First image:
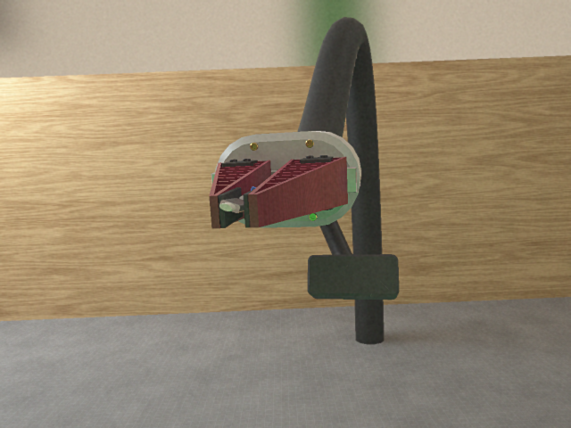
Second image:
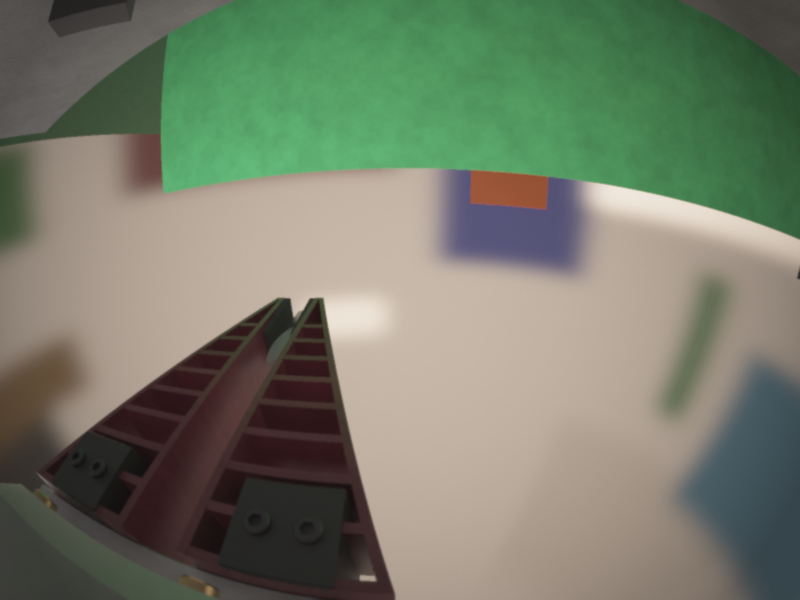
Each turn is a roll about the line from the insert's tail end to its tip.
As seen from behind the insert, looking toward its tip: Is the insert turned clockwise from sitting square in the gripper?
no
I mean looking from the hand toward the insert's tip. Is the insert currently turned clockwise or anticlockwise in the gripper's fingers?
anticlockwise
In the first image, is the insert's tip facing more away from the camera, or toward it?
toward
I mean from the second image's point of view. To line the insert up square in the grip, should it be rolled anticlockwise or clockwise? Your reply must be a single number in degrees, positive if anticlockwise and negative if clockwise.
-19
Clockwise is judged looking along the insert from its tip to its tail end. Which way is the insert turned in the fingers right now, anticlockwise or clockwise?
clockwise
